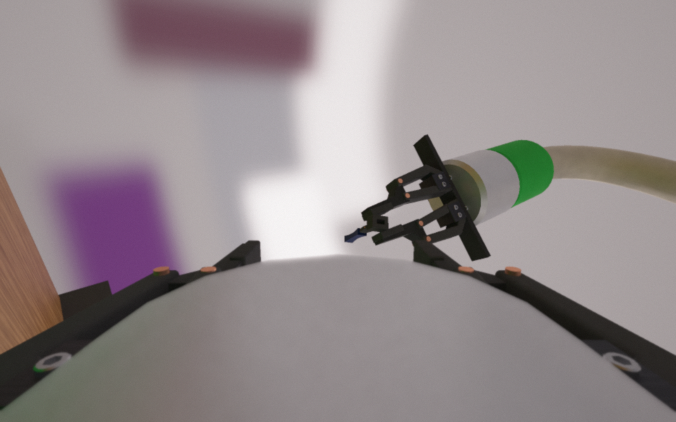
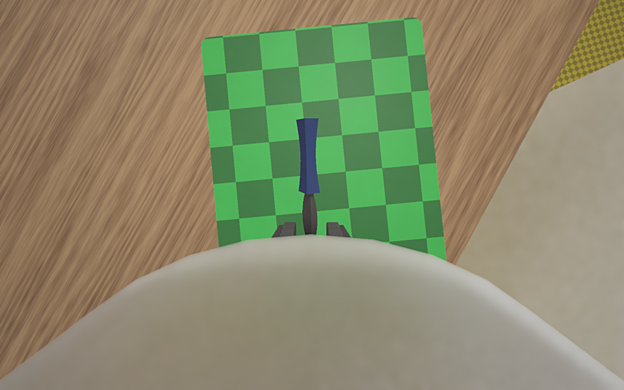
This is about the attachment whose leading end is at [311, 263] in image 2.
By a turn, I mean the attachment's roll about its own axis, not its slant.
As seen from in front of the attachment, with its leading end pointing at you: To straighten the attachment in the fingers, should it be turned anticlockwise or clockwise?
anticlockwise
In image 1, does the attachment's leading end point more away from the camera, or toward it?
toward
